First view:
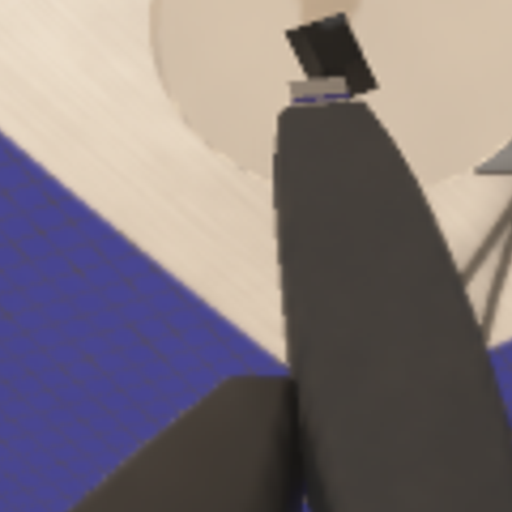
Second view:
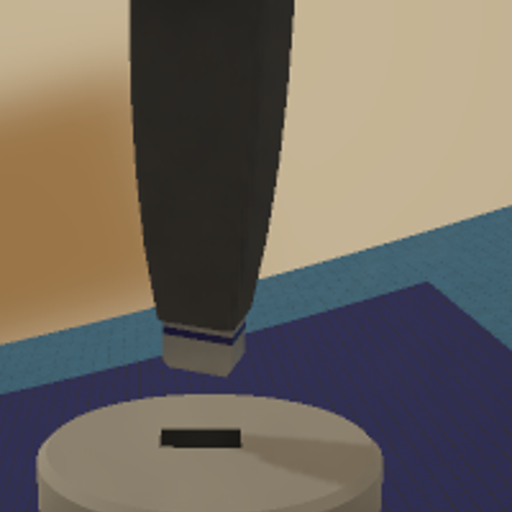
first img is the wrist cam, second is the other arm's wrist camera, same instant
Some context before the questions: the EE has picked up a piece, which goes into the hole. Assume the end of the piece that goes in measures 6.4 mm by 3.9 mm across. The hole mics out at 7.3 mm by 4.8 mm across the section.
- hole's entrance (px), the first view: (332, 60)
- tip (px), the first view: (317, 112)
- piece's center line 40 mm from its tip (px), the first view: (405, 468)
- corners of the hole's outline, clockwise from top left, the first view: (283, 31), (343, 12), (379, 88), (320, 107)
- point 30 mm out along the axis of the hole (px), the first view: (320, 319)
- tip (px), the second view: (203, 364)
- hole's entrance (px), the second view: (200, 437)
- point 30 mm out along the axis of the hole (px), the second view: (200, 110)
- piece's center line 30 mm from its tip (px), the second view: (212, 36)
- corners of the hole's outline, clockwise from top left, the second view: (161, 428), (240, 428), (241, 447), (159, 447)
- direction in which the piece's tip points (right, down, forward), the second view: [-0.03, 0.99, 0.16]
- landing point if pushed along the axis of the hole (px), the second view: (203, 434)
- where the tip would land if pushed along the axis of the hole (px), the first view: (320, 61)

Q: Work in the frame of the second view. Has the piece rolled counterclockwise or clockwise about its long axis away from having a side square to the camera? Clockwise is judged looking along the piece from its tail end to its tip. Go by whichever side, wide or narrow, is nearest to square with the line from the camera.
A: clockwise

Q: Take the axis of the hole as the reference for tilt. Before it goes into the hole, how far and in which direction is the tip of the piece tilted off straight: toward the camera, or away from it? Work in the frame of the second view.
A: 10° away from the camera

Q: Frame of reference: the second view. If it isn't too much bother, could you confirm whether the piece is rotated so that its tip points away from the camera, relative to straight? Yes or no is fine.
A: Yes

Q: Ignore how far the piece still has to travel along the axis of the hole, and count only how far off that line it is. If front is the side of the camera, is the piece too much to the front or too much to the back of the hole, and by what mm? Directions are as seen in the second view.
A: Too much to the back, 0.9 mm.

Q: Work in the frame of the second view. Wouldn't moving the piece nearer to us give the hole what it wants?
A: Yes

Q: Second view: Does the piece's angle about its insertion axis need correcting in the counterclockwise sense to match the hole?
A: Yes.

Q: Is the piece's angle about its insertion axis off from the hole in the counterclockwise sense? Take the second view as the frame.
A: No.

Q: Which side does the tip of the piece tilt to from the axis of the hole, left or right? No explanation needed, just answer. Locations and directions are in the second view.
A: left

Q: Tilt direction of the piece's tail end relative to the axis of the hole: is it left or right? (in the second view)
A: right

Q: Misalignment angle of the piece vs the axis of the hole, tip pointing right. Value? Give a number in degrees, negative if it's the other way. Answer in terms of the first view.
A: -8

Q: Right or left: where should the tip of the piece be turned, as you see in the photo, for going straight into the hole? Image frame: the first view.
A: right

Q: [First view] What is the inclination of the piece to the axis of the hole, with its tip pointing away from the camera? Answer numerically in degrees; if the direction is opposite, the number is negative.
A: 5

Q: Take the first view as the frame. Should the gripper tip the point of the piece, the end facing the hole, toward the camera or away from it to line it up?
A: Toward the camera
